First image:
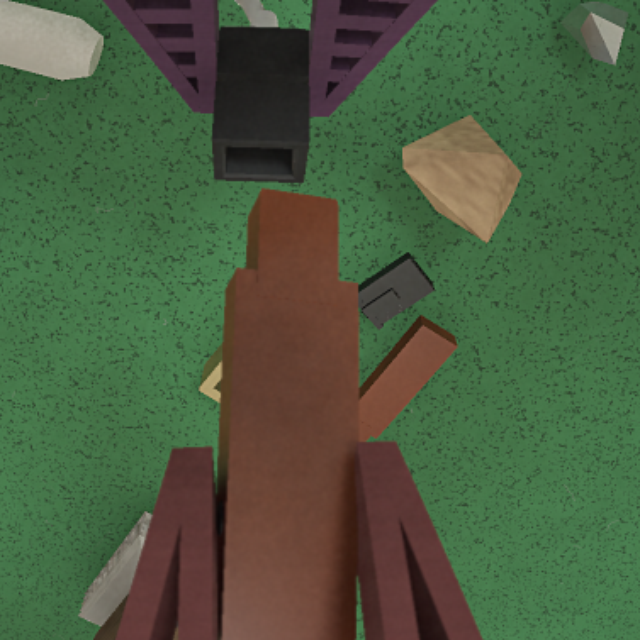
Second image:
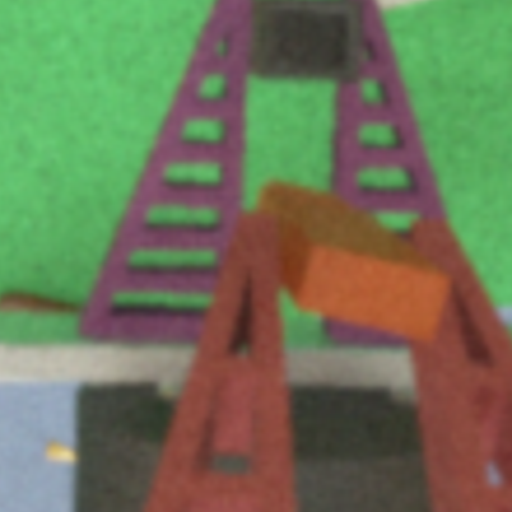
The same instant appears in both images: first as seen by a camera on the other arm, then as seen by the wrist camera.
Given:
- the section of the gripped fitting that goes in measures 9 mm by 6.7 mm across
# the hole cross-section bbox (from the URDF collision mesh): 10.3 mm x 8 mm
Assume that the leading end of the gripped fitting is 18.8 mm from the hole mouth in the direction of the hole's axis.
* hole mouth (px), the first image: (259, 163)
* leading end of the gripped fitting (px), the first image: (292, 206)
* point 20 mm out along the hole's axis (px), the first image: (255, 284)
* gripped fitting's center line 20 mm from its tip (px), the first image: (289, 370)
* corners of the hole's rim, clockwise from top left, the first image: (224, 148), (295, 150), (292, 178), (225, 175)
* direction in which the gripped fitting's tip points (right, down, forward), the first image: [0.03, -0.97, 0.24]
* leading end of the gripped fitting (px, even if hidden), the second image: (296, 210)
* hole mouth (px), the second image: (312, 39)
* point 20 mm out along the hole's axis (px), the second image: (336, 46)
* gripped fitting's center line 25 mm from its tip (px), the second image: (327, 243)
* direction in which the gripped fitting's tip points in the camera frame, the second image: [-0.04, -0.16, 0.99]
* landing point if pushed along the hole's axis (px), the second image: (277, 190)
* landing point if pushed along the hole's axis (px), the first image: (293, 79)
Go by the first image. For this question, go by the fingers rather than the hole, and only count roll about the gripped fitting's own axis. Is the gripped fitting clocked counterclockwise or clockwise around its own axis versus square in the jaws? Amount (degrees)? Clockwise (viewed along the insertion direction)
12° clockwise
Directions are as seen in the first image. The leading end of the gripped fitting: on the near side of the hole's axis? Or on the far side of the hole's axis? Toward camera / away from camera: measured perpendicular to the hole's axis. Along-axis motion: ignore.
near side
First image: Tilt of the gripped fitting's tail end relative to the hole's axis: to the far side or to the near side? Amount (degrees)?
0°
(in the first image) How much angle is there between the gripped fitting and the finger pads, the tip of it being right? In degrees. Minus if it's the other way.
4
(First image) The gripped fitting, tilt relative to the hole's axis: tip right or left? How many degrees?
0°
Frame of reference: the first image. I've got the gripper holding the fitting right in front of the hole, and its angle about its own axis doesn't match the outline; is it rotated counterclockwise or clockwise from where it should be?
It's rotated 12° clockwise from where it should be.
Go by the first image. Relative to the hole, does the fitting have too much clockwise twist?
Yes.
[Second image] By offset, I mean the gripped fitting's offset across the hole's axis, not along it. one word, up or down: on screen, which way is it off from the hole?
down
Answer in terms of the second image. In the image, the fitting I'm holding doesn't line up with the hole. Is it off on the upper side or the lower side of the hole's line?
lower
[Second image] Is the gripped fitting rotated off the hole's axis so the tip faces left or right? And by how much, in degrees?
0°
